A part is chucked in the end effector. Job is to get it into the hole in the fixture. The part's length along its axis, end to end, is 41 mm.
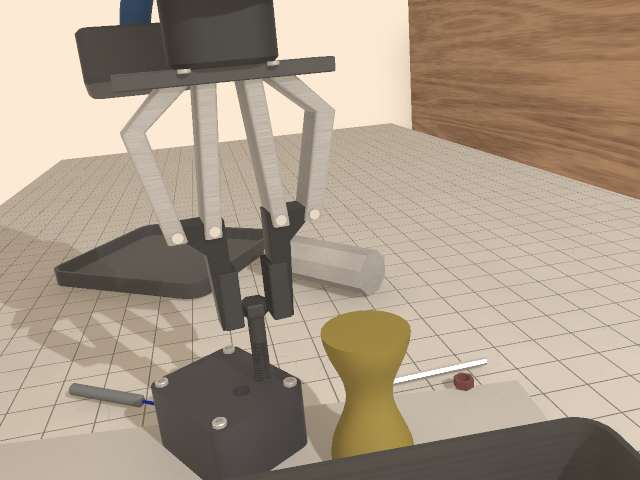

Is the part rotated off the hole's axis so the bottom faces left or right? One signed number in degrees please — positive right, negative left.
0

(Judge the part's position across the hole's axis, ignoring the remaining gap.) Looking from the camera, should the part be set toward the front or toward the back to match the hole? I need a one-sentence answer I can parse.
It should be set toward the front.

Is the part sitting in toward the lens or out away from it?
out

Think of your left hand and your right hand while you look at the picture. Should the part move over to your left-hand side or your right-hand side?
It should move over to the left-hand side.

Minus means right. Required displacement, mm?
10.9 mm

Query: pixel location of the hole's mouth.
[241, 390]

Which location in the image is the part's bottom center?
[263, 377]

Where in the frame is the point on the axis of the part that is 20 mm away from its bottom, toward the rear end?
[258, 340]

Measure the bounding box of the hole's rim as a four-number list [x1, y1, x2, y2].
[231, 385, 250, 396]

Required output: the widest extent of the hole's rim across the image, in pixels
19

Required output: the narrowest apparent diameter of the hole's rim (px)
10

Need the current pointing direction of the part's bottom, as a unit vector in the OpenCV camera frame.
[0.08, 0.94, 0.32]

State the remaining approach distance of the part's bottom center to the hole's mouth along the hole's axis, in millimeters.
1.0 mm

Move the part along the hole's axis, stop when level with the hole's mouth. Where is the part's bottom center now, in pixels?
[263, 379]
